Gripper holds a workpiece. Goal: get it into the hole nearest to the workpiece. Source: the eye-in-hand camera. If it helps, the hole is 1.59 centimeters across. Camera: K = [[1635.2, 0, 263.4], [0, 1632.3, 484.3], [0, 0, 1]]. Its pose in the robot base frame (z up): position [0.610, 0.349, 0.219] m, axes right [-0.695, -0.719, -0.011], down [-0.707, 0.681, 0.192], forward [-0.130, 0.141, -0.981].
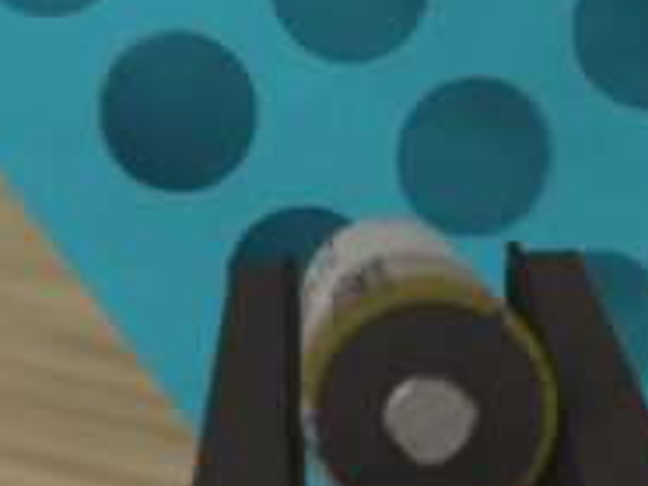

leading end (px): (384, 301)
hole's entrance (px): (303, 285)
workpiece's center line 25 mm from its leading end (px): (402, 346)
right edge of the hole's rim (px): (382, 285)
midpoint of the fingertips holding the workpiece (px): (401, 351)
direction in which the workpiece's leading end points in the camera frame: [0.02, -0.24, 0.97]
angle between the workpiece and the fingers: 24°
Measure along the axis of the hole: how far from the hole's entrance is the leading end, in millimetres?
Unclear when looking along the axis: about 18 to 36 mm. A look from the side would help.
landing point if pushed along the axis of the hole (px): (368, 280)
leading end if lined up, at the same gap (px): (307, 306)
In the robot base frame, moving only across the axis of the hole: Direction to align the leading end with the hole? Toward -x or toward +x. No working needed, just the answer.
+x
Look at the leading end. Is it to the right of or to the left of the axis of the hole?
right
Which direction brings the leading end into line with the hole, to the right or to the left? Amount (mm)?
left, 7 mm
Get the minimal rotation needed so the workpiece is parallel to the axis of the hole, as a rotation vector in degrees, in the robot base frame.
[2, 1, 0]
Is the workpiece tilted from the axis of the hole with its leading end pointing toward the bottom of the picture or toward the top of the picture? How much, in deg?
up, 3°
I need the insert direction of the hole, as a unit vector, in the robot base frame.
[0.00, 0.00, -1.00]
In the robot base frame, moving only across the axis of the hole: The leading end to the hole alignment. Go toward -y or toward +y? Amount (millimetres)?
+y, 5 mm
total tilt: 3°
